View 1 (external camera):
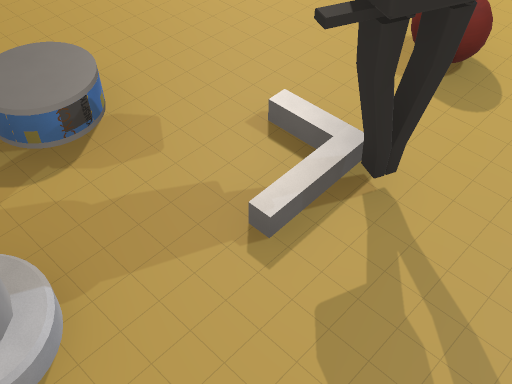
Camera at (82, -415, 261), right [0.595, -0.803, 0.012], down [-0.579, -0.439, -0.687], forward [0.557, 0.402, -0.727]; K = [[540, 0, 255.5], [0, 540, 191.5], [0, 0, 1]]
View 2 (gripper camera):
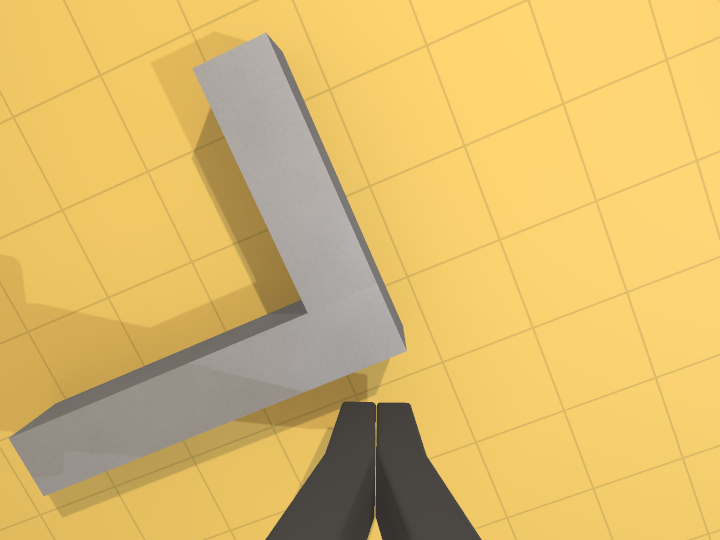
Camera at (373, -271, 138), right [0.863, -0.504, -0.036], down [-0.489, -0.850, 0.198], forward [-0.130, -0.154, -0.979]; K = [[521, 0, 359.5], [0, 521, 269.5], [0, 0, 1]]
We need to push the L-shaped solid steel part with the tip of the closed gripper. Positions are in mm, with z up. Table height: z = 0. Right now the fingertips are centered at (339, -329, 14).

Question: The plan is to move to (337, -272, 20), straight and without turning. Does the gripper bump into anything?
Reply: Yes.

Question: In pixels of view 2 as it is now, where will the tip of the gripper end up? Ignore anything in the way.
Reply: (244, 252)

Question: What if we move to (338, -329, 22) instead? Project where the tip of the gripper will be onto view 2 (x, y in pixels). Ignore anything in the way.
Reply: (373, 448)

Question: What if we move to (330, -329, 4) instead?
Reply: (348, 427)
